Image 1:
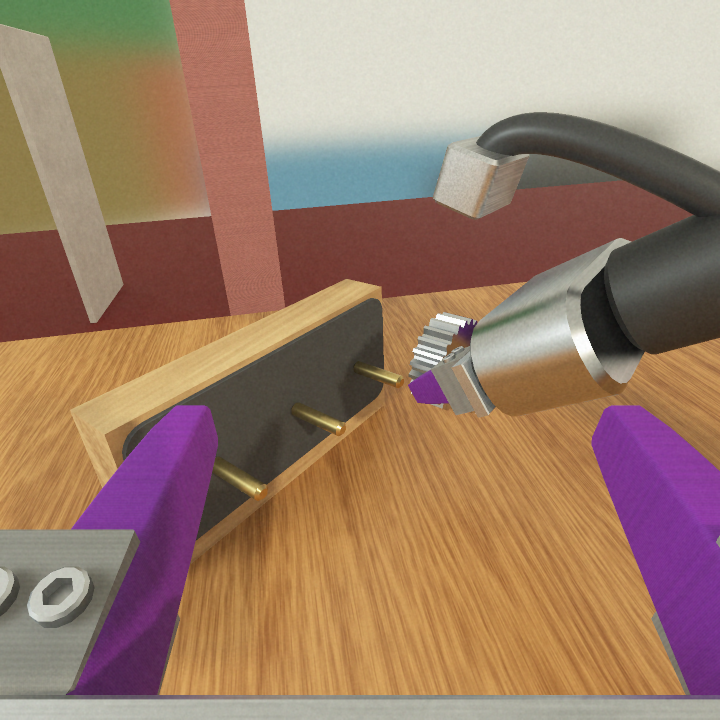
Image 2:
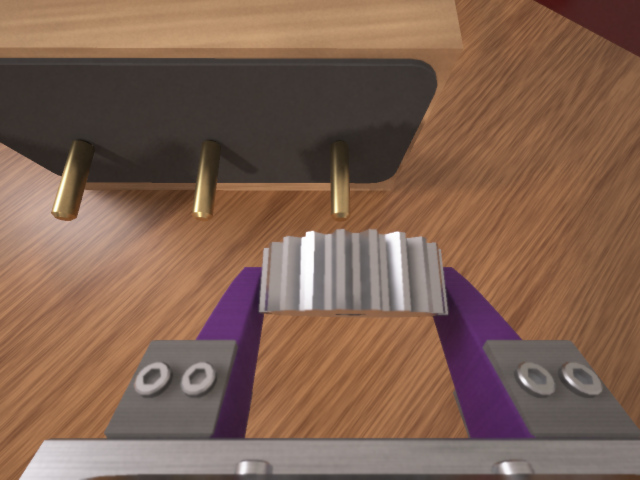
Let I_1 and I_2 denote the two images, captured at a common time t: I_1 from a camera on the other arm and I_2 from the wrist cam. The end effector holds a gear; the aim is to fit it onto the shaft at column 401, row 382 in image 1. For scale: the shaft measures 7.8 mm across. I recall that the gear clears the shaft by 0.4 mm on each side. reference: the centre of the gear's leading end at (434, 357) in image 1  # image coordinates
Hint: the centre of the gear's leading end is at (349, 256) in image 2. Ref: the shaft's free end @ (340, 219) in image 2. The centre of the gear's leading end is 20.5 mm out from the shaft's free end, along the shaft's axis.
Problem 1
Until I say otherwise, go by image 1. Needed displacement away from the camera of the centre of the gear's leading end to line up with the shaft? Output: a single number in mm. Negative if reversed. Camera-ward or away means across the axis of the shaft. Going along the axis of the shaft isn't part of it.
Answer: 12.9
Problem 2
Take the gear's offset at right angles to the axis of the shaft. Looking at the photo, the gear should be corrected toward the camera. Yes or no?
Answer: No
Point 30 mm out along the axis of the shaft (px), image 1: (447, 398)
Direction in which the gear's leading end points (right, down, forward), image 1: [-0.78, -0.27, 0.56]
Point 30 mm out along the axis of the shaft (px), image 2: (342, 297)
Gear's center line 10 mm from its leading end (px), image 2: (349, 291)
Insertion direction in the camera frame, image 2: [0.00, -0.96, 0.29]
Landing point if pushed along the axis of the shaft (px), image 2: (347, 193)
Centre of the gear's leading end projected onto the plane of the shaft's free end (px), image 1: (402, 347)
